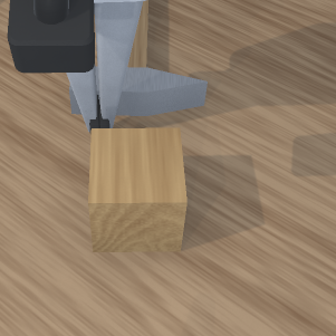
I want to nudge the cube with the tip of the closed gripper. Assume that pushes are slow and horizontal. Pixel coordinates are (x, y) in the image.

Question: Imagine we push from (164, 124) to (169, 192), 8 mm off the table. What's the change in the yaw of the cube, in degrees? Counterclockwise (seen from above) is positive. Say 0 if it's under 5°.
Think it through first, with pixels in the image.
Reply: In the image, it goes mostly down.
The center of mass is at (136, 190). Projected to the push's height, it's at (135, 207).
The push's line passes right of the center of mass.
Pushing down, right of the center of mass, turns it clockwise.
Answer: -15
